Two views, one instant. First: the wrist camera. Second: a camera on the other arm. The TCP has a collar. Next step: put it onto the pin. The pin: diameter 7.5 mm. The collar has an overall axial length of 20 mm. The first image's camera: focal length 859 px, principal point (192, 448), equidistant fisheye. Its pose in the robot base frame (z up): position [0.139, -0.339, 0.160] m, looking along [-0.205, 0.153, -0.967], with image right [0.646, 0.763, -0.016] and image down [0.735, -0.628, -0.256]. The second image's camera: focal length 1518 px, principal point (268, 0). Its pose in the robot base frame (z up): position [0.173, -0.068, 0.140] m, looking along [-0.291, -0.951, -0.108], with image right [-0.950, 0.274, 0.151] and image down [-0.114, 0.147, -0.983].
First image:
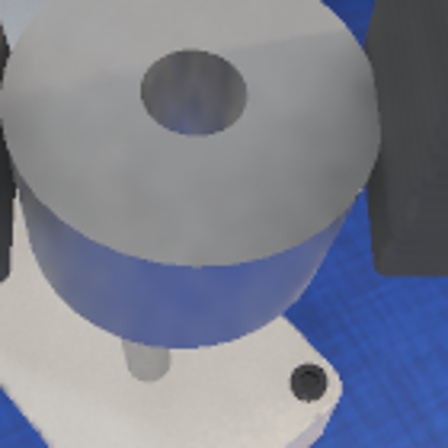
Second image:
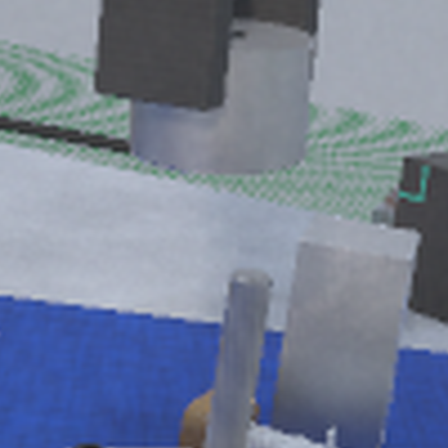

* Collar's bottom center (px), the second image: (218, 150)
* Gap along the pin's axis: 2.14 cm
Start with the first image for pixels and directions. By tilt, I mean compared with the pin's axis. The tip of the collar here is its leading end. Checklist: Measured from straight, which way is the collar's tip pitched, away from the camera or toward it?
The tip is pitched 4.8° away from the camera.
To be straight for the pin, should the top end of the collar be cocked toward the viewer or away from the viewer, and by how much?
Away from the viewer, 4.8°
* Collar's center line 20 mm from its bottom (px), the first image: (194, 93)
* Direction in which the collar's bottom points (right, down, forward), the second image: [-0.05, 0.99, 0.16]
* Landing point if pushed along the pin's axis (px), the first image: (183, 295)
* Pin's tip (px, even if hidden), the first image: (128, 246)
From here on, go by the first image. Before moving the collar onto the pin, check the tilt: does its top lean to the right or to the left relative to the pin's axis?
Right
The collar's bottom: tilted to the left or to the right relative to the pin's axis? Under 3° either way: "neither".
Left
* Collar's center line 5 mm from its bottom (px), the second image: (219, 122)
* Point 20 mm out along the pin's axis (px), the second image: (269, 162)
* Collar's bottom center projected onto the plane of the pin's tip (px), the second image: (199, 271)
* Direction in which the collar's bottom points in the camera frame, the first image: [-0.08, 0.19, 0.98]
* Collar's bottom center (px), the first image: (178, 205)
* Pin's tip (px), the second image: (252, 273)
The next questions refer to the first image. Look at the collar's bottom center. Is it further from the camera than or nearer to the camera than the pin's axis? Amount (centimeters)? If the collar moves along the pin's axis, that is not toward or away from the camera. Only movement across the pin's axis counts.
Nearer, 0.77 cm
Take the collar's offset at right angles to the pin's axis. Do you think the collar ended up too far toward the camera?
Yes
